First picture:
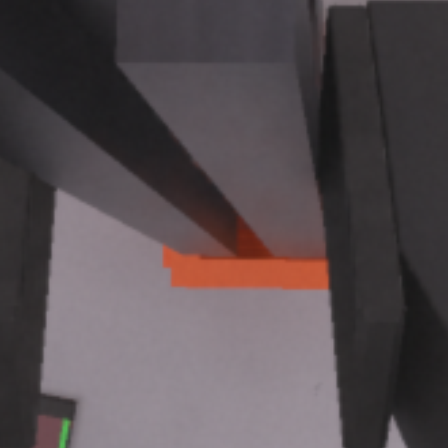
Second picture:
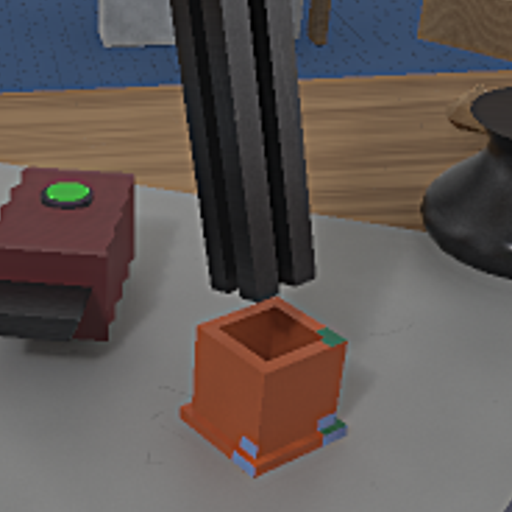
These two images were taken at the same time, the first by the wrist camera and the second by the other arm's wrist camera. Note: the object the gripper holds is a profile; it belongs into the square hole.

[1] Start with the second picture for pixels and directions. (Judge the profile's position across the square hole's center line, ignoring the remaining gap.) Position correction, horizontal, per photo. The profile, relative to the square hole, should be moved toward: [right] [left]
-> Right
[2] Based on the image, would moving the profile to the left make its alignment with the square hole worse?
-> Yes
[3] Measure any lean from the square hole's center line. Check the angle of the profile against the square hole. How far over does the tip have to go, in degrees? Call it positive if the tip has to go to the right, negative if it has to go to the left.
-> -12°
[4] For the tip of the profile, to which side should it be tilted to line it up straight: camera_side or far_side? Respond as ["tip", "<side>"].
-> ["tip", "far_side"]
